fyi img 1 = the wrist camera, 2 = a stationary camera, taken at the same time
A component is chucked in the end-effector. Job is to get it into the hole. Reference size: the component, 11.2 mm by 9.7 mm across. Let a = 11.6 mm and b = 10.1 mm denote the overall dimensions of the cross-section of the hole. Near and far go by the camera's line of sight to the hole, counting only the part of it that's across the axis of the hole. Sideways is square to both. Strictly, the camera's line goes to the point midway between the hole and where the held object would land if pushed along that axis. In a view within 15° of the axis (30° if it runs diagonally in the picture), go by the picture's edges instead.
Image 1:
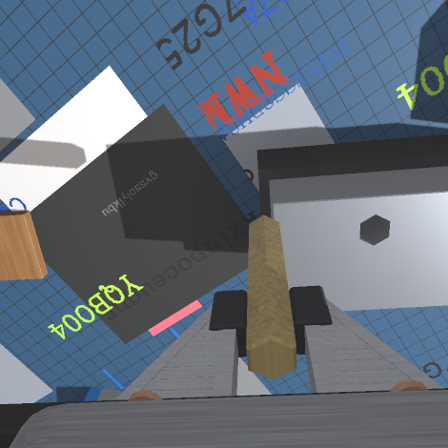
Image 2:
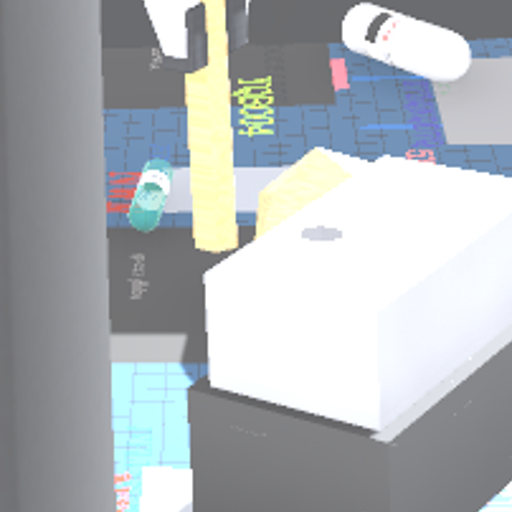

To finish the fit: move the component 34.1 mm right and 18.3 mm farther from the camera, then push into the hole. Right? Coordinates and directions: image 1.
Yes. It's already straight, so go ahead.
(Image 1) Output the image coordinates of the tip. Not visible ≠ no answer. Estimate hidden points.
(264, 230)
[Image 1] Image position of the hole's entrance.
(374, 230)
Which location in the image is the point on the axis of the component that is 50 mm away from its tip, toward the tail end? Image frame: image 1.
(268, 309)
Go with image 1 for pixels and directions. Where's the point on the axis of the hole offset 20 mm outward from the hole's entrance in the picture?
(390, 254)
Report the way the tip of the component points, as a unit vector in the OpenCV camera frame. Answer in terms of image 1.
[0.05, -0.47, 0.88]
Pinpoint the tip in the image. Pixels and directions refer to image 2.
(216, 244)
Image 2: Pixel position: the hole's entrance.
(321, 233)
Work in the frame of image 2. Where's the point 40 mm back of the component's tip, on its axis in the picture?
(207, 86)
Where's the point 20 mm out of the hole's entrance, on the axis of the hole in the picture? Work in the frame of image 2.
(318, 158)
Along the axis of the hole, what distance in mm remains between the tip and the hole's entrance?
9.6 mm
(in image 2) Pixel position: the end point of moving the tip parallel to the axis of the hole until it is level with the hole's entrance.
(218, 281)
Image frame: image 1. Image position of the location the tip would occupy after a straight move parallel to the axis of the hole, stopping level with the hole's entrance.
(263, 220)
